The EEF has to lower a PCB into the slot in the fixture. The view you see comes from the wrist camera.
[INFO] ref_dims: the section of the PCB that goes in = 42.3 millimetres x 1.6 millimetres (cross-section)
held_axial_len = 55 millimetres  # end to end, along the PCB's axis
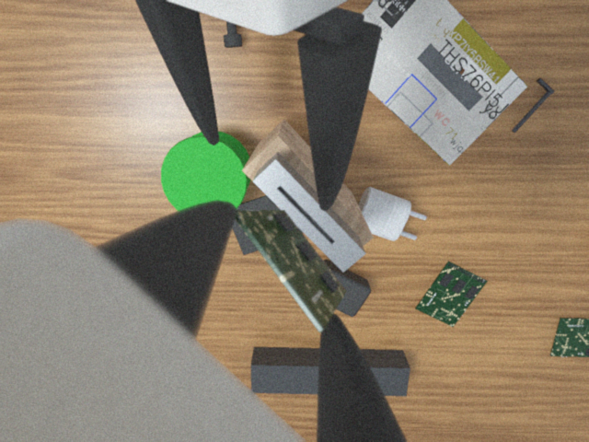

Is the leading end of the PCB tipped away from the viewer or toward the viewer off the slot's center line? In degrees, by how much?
away, 18°
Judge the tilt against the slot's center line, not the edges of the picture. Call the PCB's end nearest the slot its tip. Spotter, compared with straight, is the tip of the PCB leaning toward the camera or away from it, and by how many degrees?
Away from the camera, 18°
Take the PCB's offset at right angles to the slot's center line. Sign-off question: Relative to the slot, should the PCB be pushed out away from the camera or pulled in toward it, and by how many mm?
Out away from the camera, 1 mm
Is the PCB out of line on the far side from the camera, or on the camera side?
On the camera side, 1 mm.
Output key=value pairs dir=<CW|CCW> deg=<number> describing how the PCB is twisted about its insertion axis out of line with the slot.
dir=CW deg=3
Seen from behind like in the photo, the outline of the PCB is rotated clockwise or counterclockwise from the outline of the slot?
clockwise
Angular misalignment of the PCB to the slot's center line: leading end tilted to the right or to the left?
right
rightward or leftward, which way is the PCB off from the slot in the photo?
rightward
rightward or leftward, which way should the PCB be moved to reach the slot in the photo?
leftward
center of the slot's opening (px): [306, 216]
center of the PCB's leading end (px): [313, 251]
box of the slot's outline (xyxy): [277, 186, 334, 244]
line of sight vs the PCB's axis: 13°
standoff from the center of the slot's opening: 50 mm
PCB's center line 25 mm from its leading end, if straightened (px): [316, 278]
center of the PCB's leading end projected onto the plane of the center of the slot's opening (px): [310, 213]
